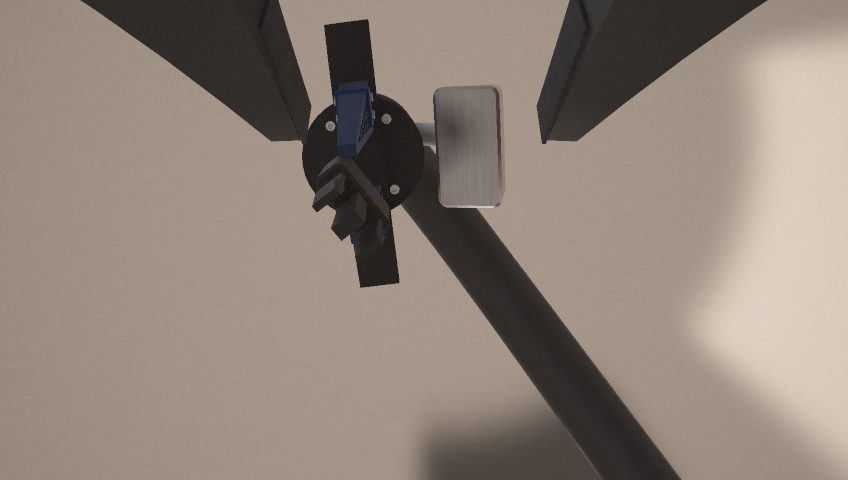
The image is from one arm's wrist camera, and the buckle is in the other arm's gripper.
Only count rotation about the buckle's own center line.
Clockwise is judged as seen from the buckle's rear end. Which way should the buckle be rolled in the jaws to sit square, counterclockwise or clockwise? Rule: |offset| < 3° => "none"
counterclockwise
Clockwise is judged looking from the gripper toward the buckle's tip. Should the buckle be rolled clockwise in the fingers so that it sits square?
no
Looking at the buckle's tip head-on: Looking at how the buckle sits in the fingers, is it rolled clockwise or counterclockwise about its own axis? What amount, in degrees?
31° counterclockwise
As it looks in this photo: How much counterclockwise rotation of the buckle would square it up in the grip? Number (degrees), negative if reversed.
-31
